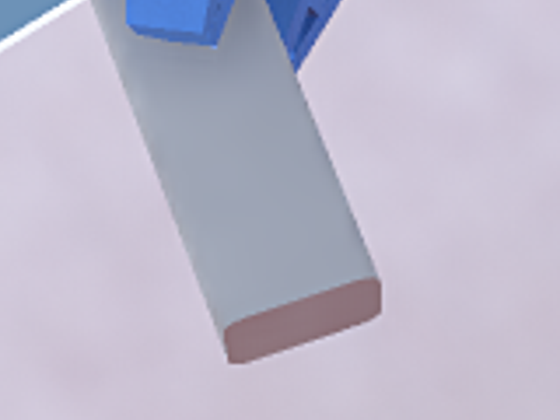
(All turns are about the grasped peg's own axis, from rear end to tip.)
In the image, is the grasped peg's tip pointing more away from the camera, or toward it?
toward
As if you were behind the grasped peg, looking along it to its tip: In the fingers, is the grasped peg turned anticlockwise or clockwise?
anticlockwise
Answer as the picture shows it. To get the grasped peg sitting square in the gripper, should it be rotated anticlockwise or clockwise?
anticlockwise
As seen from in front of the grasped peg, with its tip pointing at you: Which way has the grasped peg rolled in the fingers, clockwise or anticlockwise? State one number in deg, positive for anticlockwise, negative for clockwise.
-19
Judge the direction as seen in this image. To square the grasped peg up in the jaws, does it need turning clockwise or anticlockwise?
anticlockwise
